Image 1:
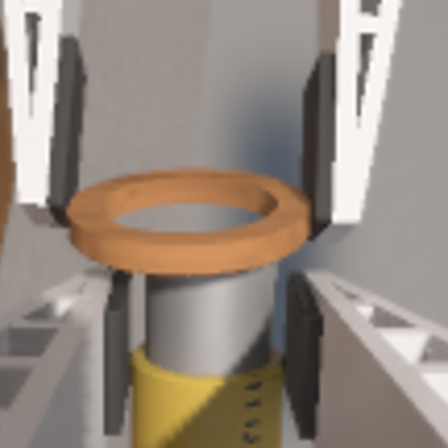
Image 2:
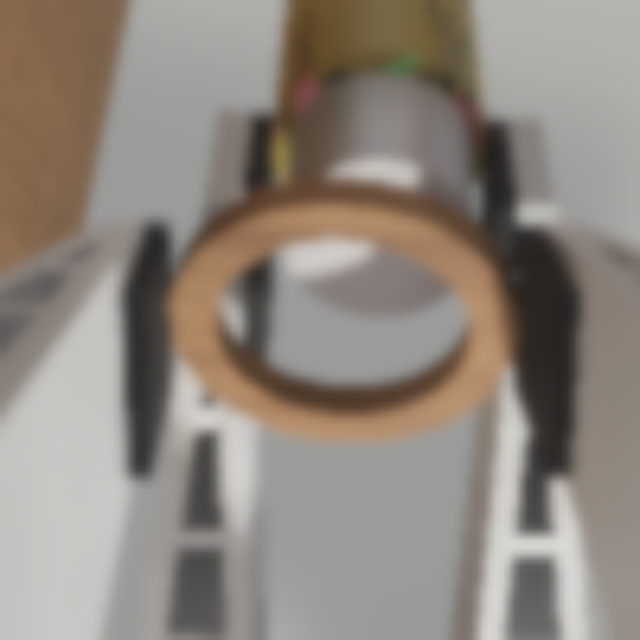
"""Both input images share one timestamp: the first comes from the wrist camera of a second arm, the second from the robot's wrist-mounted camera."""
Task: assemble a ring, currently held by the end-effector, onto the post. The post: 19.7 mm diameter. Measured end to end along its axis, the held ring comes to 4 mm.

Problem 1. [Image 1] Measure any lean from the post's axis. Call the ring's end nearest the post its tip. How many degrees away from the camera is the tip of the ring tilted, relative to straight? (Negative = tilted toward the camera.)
7.7°
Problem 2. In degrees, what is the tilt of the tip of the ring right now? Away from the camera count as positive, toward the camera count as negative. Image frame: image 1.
+7.7°
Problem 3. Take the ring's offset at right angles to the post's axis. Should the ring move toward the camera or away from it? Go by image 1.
away
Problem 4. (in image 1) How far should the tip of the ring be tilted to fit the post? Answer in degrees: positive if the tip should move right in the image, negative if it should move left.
-2.2°
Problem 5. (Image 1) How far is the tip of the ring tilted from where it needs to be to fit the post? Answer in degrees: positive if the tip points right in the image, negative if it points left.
+2.2°
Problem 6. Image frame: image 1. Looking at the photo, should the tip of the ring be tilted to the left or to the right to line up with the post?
To the left.
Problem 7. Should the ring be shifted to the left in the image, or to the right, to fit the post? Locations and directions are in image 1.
It should be shifted to the right.
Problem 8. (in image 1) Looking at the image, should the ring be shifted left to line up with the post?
No
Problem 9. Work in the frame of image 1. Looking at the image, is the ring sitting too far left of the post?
Yes
